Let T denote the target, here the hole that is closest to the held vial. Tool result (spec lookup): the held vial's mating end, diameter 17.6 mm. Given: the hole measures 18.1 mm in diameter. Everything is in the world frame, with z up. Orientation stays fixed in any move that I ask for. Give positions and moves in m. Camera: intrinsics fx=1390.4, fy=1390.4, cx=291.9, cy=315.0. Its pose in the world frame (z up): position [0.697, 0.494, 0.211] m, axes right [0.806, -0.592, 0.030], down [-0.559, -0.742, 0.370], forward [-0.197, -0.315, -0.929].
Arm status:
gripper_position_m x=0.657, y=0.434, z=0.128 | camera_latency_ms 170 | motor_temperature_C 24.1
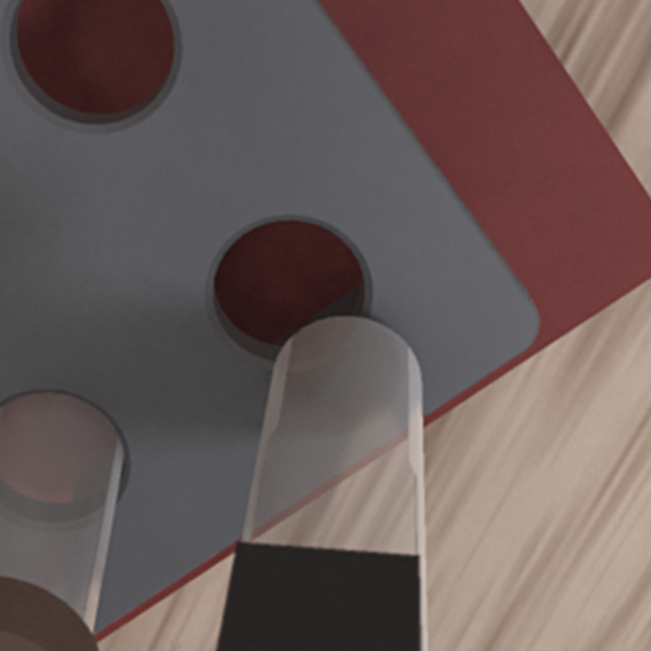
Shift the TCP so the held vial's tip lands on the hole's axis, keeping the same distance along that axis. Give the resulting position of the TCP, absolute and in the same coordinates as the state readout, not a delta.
x=0.657, y=0.446, z=0.128

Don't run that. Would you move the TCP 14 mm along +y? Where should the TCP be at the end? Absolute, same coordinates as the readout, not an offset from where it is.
x=0.657, y=0.448, z=0.128

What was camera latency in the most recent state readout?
170 ms
